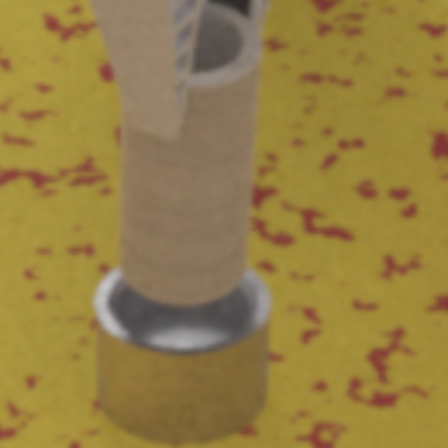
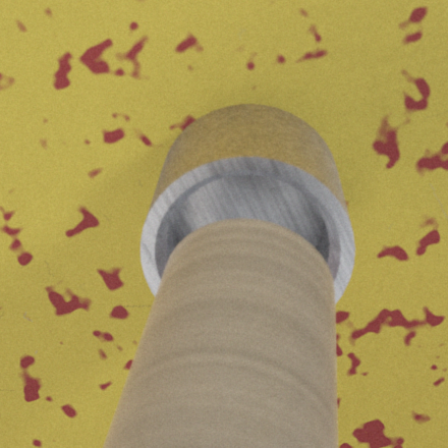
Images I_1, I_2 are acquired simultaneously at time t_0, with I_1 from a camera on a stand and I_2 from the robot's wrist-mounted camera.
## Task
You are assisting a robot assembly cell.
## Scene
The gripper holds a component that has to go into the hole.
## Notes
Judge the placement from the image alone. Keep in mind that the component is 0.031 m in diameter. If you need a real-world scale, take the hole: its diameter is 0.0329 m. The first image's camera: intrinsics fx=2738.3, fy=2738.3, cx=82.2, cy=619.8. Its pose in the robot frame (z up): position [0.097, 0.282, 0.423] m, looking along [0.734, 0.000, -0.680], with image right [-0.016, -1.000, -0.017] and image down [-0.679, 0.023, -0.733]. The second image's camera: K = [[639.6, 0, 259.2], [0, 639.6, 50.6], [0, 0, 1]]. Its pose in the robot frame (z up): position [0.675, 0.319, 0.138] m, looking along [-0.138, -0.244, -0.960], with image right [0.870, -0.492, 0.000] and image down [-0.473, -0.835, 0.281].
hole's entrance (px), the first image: (182, 301)
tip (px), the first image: (182, 260)
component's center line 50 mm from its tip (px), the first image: (189, 95)
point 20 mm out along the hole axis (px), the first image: (183, 233)
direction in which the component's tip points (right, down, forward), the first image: [-0.01, 0.65, 0.76]
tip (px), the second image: (248, 290)
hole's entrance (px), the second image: (247, 254)
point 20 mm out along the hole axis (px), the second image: (245, 324)
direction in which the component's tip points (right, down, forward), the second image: [0.10, -0.35, 0.93]
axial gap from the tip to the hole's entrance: 1.2 cm
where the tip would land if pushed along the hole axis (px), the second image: (249, 253)
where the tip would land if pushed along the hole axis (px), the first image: (182, 300)

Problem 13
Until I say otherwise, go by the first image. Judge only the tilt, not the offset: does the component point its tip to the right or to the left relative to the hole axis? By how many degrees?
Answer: left, 2°

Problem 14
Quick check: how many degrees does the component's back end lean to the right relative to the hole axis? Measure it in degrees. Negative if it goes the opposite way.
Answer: 2

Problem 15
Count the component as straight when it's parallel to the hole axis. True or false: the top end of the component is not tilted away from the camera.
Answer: True

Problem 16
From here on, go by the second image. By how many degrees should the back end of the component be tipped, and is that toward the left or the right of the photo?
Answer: 5°, toward the right.

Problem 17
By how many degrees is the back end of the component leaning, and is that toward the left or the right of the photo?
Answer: 5°, toward the left.
